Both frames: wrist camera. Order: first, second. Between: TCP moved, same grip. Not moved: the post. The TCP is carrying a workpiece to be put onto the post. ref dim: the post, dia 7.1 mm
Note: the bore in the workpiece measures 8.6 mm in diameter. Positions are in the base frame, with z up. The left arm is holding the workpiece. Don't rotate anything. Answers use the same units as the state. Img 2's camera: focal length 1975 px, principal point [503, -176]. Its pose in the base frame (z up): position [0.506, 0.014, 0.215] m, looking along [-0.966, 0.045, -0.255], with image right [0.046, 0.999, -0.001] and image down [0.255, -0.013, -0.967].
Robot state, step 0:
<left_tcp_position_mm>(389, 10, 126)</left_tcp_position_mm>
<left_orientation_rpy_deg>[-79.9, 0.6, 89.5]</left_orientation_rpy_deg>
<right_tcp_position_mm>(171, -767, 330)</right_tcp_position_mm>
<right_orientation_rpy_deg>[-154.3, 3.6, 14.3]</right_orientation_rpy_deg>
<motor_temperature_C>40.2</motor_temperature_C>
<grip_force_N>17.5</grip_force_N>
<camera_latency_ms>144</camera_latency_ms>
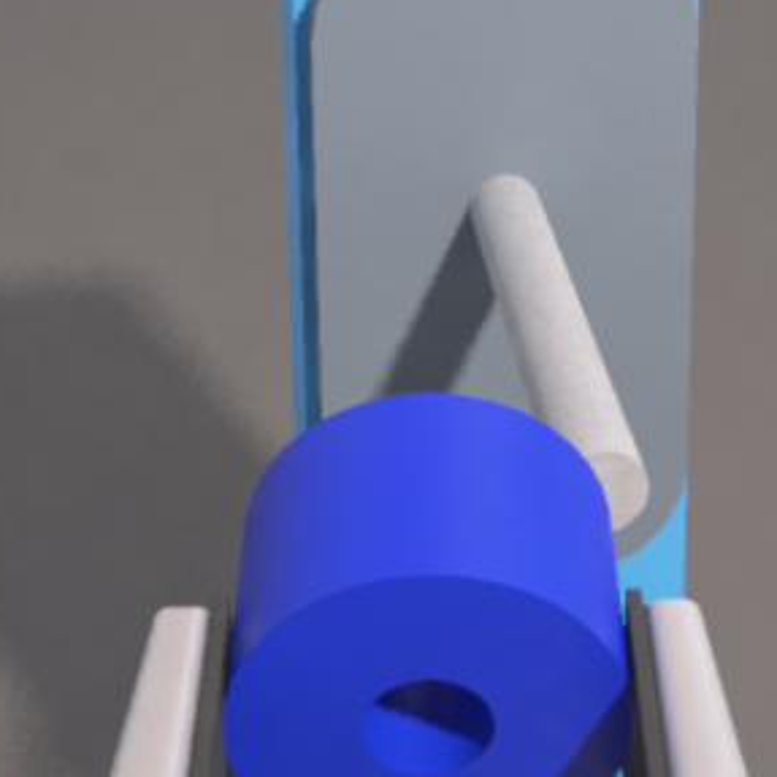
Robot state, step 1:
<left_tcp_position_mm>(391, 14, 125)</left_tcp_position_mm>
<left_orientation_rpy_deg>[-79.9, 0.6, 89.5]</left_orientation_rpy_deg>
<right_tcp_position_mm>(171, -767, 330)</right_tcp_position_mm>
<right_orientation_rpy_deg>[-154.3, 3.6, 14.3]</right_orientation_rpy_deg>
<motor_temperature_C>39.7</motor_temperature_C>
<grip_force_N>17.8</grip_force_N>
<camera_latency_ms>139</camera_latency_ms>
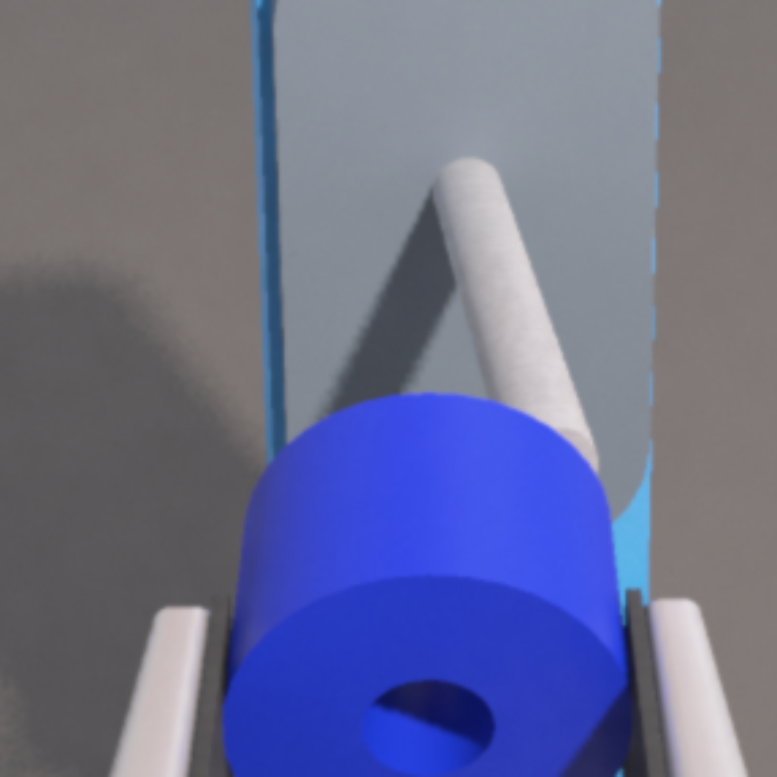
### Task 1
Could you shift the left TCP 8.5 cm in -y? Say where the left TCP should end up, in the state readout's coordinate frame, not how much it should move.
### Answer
(391, -71, 125)
